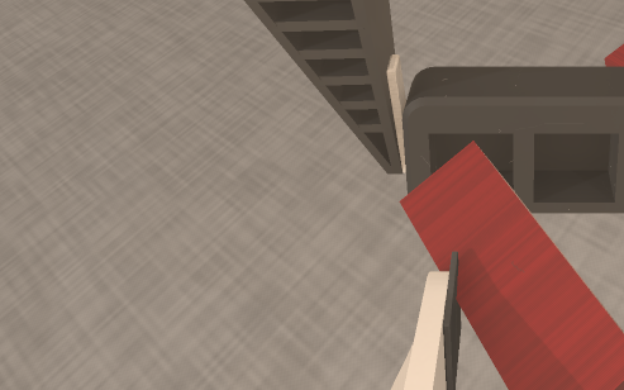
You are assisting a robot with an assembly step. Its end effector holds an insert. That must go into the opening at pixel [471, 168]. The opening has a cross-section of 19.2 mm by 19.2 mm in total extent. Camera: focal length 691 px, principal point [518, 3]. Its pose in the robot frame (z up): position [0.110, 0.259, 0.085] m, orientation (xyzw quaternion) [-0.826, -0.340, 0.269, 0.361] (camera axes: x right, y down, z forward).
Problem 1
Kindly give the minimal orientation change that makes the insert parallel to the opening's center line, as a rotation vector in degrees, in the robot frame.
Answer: [-3, -16, -27]
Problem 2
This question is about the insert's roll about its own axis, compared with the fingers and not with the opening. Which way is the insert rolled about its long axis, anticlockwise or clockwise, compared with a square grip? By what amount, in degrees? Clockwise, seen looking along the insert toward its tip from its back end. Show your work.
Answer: Across its tip, its midline runs from [421, 222] to [492, 163]
Square in the fingers, that would run from [415, 210] to [496, 176]
So it's rolled about 26° anticlockwise
Answer: anticlockwise, 26 degrees
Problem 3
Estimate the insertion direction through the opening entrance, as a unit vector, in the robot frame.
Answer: [-0.78, 0.57, -0.26]
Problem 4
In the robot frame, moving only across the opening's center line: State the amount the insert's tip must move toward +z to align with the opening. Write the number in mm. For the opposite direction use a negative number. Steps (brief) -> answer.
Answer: Move to the right ≈ 2.5 mm, along [0.63, 0.71, -0.31]
Move away from the viewer ≈ 13.2 mm, along [0.00, -0.41, -0.91]
z: 2.5 × -0.31 + 13.2 × -0.91 = -12.8 mm
Answer: -12.8
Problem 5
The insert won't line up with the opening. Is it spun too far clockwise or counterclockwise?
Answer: It's spun 29° too far counterclockwise.
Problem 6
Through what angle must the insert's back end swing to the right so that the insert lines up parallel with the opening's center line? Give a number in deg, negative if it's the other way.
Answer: -31
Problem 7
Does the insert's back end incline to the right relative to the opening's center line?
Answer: yes
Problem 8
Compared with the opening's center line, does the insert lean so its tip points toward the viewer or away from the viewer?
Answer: toward
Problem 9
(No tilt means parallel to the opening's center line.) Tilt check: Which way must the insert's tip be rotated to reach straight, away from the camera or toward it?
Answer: The tip must be rotated 5° away from the camera.
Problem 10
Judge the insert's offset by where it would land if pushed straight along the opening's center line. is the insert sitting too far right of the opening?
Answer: no
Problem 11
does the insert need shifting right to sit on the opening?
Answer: yes
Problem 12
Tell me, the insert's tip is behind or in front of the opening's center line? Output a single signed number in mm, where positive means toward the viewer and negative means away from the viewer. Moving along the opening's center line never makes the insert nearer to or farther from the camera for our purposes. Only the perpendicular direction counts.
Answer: 13.2
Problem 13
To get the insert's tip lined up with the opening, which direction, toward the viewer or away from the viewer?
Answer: away
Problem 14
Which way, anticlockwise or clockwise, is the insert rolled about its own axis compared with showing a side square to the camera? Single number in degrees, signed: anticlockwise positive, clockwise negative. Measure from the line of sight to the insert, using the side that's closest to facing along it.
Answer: 5
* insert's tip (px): [457, 192]
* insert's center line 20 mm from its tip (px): [510, 270]
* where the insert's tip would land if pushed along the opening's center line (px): [466, 118]
